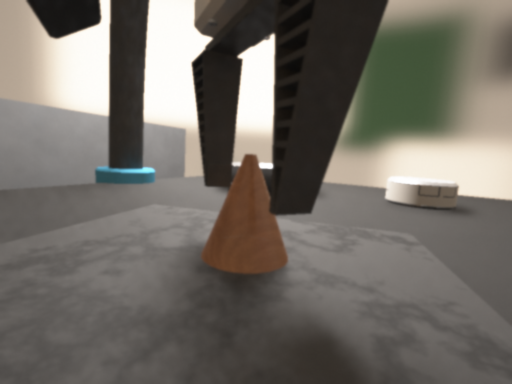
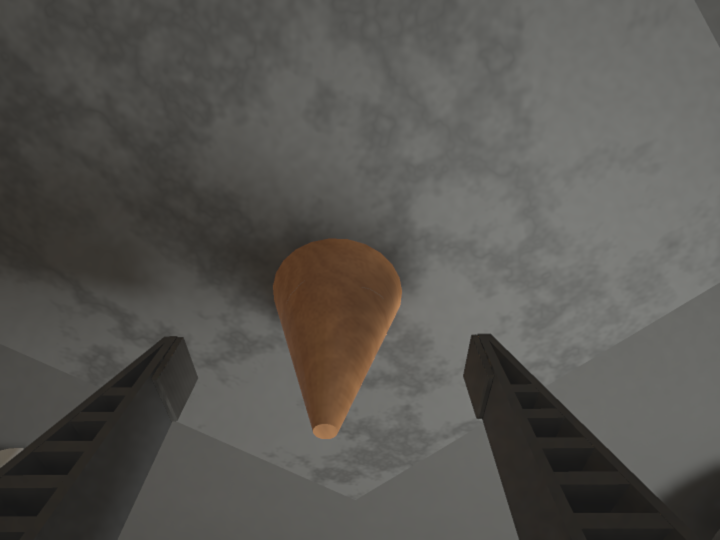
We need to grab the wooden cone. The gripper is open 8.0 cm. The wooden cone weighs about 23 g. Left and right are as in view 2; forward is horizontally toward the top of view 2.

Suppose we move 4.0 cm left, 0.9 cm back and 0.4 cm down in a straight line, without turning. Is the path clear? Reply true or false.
false
